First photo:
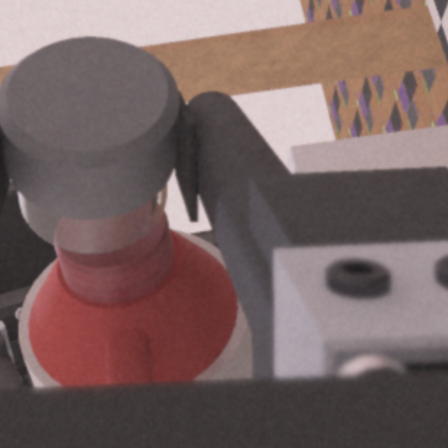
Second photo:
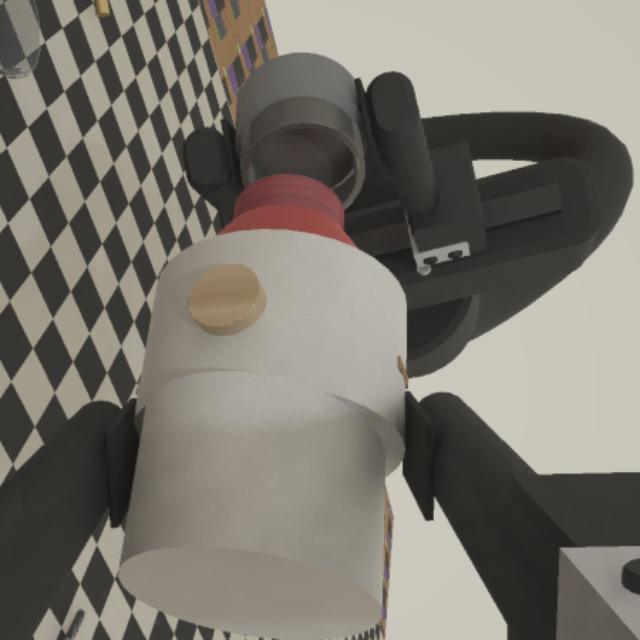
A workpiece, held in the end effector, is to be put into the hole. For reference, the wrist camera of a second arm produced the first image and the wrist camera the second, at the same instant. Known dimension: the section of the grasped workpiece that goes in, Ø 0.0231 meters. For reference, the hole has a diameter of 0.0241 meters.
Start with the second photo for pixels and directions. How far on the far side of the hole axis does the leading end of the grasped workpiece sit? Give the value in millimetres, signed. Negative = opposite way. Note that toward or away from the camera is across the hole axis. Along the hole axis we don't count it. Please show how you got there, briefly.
Leading end at (289, 209), hole at (302, 175)
Gap along the axis ≈ 12.8 mm
Pushed straight in, it lands at (288, 173)
Its miss has a component of 3.4 px to the near side
Scale that way ≈ 3.77 px/mm
Offset = 3.4 / 3.77 = 0.9 mm
So: -0.9
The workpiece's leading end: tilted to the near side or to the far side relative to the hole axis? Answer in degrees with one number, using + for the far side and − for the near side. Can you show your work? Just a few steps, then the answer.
Leading end at (289, 209)
50 mm back along its center line: (270, 422)
If it were straight, that would be at (296, 391)
The difference has a component of 36.3 px to the far side
At about 3.52 px/mm, that's 36.3 / 3.52 = 10.3 mm
Its tail end leans asin(10.3 / 50) = 12° that way, so its leading end points to the near side
So: -12
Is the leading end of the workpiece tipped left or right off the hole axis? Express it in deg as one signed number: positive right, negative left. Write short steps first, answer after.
Leading end at (289, 209)
50 mm back along its center line: (270, 422)
If it were straight, that would be at (296, 391)
The difference has a component of 28.6 px left
At about 5.57 px/mm, that's 28.6 / 5.57 = 5.1 mm
Its tail end leans asin(5.1 / 50) = 6° that way, so its leading end points right
So: +6
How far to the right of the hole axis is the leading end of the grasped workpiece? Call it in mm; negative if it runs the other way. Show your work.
Leading end at (289, 209), hole at (302, 175)
Gap along the axis ≈ 12.8 mm
Pushed straight in, it lands at (288, 173)
Its miss has a component of 14.4 px left
Scale that way ≈ 4.54 px/mm
Offset = 14.4 / 4.54 = 3.2 mm
So: -3.2
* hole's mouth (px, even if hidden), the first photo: (93, 193)
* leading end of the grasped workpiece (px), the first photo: (109, 226)
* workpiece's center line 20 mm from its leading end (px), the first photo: (127, 294)
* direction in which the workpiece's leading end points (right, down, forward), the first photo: [-0.20, -0.80, -0.57]
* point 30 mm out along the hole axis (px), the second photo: (307, 267)
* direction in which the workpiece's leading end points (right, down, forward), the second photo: [0.09, -0.88, 0.46]
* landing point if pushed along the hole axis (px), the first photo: (108, 185)
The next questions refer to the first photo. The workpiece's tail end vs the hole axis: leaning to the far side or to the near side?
near side
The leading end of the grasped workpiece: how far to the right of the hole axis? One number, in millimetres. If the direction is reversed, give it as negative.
+2.8
